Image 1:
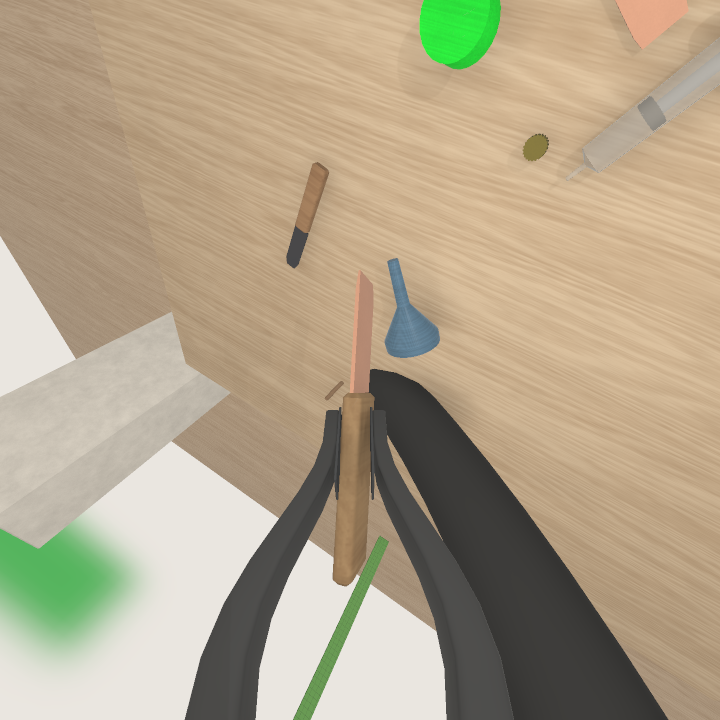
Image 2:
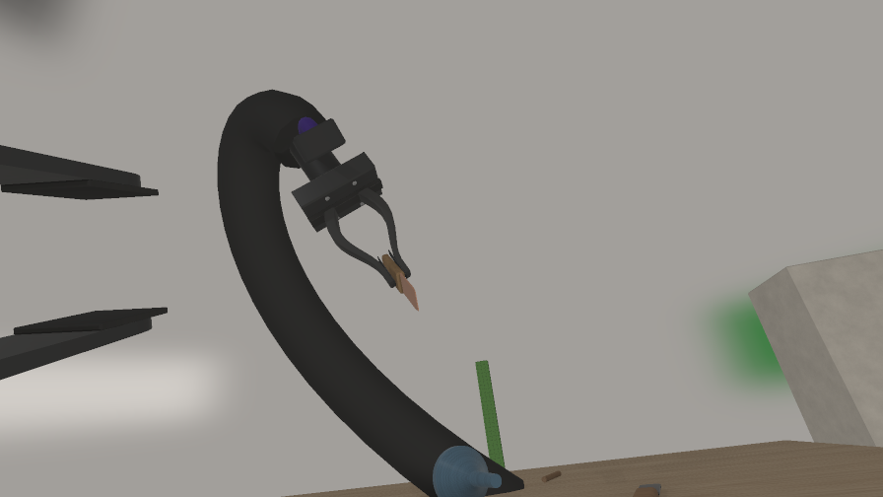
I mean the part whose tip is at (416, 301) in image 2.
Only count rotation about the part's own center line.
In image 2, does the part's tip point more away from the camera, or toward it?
Toward

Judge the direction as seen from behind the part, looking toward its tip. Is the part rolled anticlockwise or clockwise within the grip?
Anticlockwise
